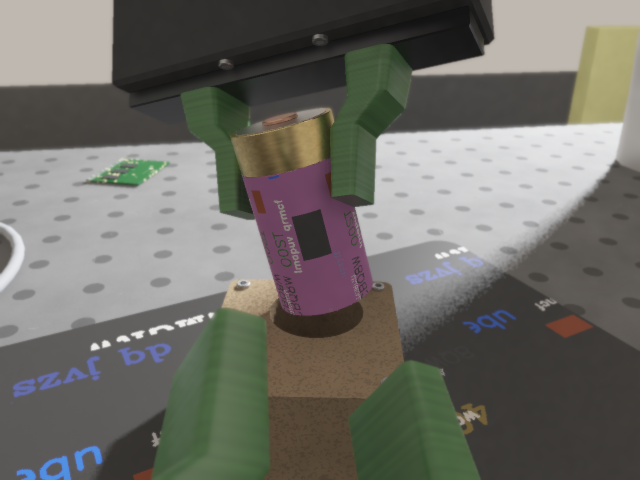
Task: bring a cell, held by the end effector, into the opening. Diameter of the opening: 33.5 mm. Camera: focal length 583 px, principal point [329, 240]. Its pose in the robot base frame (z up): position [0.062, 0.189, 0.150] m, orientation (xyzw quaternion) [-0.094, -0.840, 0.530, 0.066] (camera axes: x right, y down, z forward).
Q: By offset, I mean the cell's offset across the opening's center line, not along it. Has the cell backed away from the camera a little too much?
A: No
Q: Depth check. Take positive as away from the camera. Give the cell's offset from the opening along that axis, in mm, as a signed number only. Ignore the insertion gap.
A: -1.1
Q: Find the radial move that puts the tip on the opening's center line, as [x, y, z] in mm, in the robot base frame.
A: [3.4, -1.9, 0.0]
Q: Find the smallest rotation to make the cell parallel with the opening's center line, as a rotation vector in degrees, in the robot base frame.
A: [-9, -13, 0]
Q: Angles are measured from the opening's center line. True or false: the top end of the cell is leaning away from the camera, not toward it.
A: True
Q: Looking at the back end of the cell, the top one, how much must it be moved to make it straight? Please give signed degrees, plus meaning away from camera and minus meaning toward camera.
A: -6°
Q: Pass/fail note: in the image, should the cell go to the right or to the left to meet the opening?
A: To the left
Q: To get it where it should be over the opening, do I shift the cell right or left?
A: left
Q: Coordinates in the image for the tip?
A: [327, 292]
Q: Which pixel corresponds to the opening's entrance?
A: [316, 310]
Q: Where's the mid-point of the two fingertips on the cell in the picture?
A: [295, 208]
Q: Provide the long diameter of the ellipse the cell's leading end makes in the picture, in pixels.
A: 94 px
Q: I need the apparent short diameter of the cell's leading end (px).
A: 38 px
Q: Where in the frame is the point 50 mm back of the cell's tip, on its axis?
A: [289, 154]
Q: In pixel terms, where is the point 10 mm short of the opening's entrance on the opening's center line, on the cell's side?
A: [316, 286]
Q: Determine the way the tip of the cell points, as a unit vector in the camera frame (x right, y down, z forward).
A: [0.24, 0.92, 0.32]
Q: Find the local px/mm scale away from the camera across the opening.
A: 1.5
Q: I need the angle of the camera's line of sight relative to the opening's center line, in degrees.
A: 58°
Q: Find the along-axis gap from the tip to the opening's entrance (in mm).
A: 8.1 mm
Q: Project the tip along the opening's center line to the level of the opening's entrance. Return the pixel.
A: [326, 312]
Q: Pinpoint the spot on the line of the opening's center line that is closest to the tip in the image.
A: [316, 291]
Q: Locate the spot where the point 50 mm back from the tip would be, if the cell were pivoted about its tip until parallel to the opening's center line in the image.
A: [328, 154]
